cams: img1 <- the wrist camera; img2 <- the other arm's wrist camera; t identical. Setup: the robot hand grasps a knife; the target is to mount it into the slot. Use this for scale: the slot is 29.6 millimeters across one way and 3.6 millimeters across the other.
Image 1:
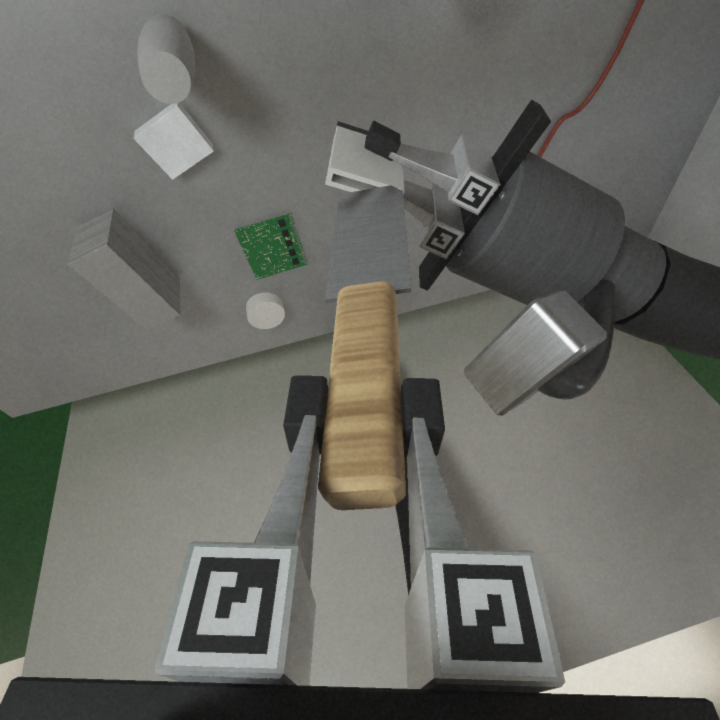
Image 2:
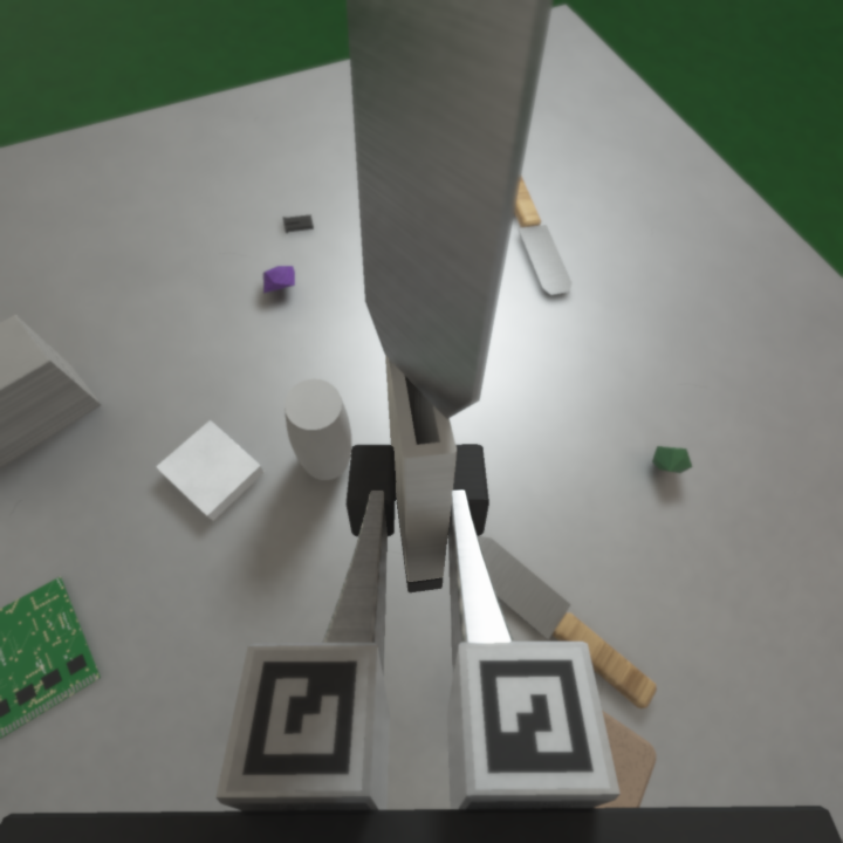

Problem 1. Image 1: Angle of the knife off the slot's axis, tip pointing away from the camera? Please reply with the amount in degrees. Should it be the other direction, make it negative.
2

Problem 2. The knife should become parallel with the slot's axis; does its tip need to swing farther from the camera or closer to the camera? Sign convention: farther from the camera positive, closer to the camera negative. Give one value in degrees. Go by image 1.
-2

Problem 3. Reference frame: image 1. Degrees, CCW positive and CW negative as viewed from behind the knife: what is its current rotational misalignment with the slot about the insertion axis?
27°

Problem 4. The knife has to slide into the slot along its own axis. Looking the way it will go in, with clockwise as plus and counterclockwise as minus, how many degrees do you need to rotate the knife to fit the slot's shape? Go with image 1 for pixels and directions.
+27°

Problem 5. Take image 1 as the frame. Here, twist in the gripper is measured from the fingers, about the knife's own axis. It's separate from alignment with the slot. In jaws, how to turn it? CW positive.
+11°

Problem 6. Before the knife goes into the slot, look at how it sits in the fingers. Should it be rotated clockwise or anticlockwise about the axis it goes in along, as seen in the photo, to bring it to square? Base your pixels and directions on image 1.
It should be rotated clockwise.

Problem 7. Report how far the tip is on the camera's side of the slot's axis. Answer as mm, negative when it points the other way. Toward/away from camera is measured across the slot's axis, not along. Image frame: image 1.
-0.9

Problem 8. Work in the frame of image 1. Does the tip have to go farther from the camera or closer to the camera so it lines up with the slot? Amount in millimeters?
Closer, 0.9 mm

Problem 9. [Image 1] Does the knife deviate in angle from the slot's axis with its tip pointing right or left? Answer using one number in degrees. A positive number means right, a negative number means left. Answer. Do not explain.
0

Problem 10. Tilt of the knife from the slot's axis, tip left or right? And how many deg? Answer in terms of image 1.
0 degrees
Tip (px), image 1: (370, 189)
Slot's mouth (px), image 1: (365, 187)
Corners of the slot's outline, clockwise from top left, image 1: (333, 173), (398, 193), (395, 200), (331, 181)
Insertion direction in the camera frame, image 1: [0.03, -0.74, 0.67]
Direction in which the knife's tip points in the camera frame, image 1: [0.03, -0.73, 0.69]
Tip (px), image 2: (415, 383)
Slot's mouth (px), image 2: (415, 373)
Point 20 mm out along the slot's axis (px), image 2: (415, 269)
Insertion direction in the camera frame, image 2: [-0.01, 0.64, 0.77]
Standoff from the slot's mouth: 0.2 mm
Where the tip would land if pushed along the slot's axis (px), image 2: (415, 384)
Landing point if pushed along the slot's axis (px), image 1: (370, 189)

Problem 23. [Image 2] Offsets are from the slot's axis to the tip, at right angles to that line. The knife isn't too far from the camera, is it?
No, it isn't.

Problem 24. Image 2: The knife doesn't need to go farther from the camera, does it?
Yes, it does.

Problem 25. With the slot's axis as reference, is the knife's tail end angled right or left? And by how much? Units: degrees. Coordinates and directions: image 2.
Right, 1 degree

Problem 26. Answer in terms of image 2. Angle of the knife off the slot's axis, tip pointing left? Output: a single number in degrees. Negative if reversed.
1
